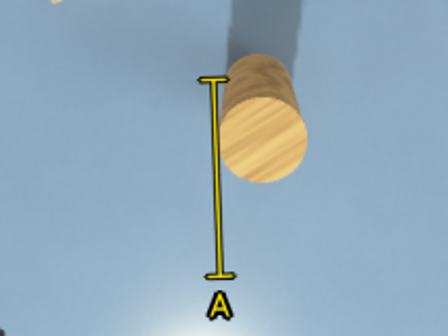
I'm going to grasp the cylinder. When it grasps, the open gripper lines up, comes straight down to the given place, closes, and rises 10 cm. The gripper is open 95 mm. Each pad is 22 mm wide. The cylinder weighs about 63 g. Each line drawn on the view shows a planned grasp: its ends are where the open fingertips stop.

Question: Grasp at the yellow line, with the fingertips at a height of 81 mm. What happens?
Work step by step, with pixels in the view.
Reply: Open fingertips: (213, 79) and (220, 276)
Way in: clear.
The fingers overlap it by 16 mm from their tips.
They only catch its edge, so the first finger pushes it aside.
Answer: A finger catches its edge, and pushes it aside.
